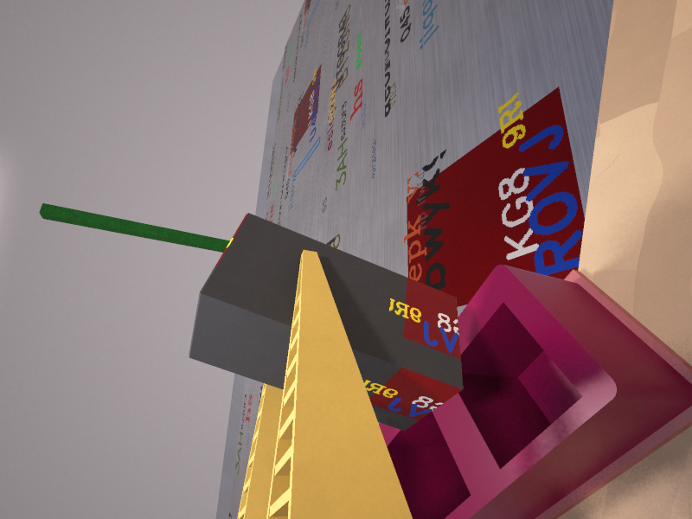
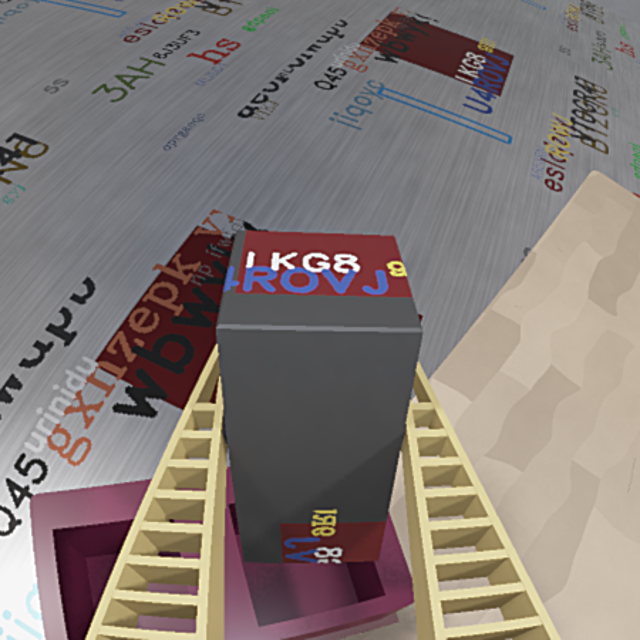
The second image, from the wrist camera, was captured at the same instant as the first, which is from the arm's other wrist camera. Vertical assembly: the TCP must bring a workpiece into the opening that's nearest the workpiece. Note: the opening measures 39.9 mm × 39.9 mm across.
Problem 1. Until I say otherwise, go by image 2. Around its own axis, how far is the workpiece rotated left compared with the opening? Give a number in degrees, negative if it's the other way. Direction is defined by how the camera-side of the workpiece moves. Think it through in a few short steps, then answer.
Across its tip, its midline runs from (248, 509) to (369, 509)
Matched to the opening, that would run from (249, 522) to (366, 497)
So it's rolled about 14° left
Answer: 14
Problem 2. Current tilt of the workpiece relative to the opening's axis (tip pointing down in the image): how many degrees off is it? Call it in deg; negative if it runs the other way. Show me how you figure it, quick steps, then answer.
Tip at (308, 510)
50 mm back along its center line: (313, 369)
If it were straight, that would be at (334, 435)
The difference has a component of 69.3 px up in the image
At about 4.46 px/mm, that's 69.3 / 4.46 = 15.5 mm
Its rear end leans asin(15.5 / 50) = 18° that way, so its tip points down in the image
Answer: 18
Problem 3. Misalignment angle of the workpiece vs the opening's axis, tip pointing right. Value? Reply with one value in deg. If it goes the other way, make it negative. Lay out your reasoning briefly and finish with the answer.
Tip at (308, 510)
50 mm back along its center line: (313, 369)
If it were straight, that would be at (334, 435)
The difference has a component of 24.6 px left
At about 5.05 px/mm, that's 24.6 / 5.05 = 4.9 mm
Its rear end leans asin(4.9 / 50) = 6° that way, so its tip points right
Answer: 6
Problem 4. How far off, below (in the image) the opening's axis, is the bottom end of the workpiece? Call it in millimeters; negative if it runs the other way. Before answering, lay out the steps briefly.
Tip at (308, 510), opening at (305, 551)
Gap along the axis ≈ 28.0 mm
Pushed straight in, it lands at (300, 535)
Its miss has a component of 15.8 px up in the image
Scale that way ≈ 3.06 px/mm
Offset = 15.8 / 3.06 = 5.2 mm
Answer: -5.2
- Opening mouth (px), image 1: (501, 382)
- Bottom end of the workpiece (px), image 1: (431, 364)
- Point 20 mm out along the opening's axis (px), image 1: (458, 378)
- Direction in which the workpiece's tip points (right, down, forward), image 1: [0.92, 0.37, 0.14]
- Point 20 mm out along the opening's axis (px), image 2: (311, 536)
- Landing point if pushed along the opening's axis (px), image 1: (493, 369)
